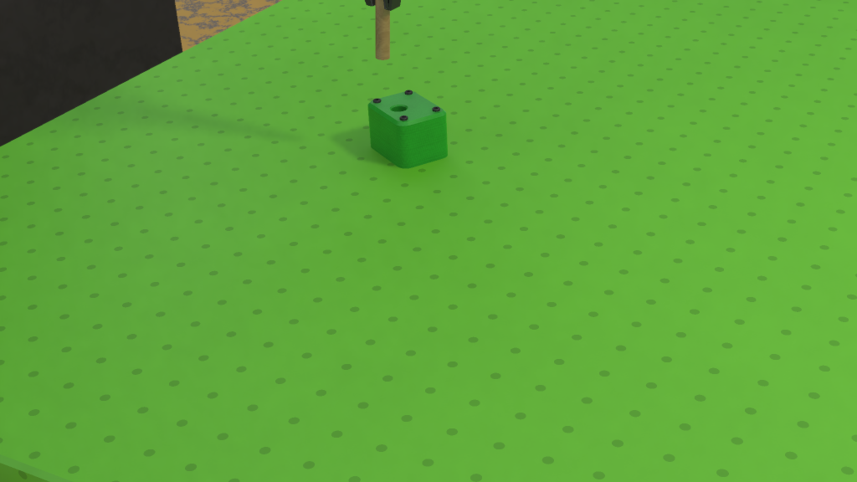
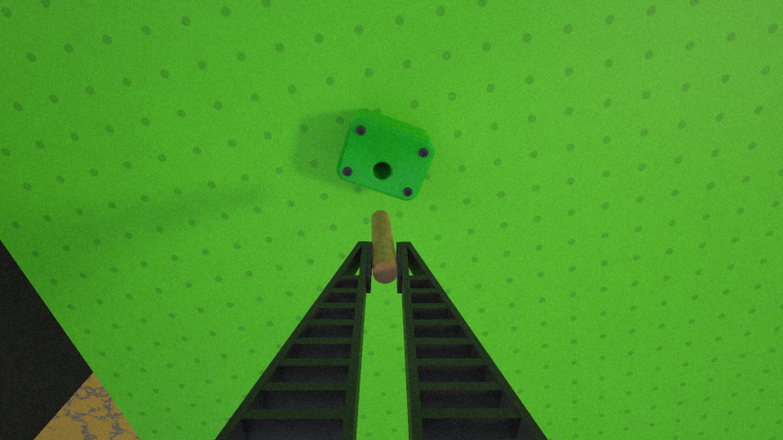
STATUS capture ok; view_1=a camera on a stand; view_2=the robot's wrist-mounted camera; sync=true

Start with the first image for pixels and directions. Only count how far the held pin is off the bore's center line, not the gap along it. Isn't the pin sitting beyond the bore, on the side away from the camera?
No
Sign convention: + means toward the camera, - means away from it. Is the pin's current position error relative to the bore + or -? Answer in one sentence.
The error is +.
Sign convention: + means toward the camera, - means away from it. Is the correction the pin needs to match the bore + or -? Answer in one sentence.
The correction is -.
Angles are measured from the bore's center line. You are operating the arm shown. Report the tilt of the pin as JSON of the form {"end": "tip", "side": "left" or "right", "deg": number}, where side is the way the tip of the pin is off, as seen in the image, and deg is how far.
{"end": "tip", "side": "left", "deg": 4}
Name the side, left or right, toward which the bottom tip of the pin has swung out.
left
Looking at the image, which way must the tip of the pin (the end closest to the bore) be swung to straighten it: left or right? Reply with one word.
right
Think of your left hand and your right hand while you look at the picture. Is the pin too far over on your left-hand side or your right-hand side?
It's too far over on the left-hand side.
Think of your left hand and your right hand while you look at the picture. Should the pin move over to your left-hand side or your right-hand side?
It should move over to the right-hand side.
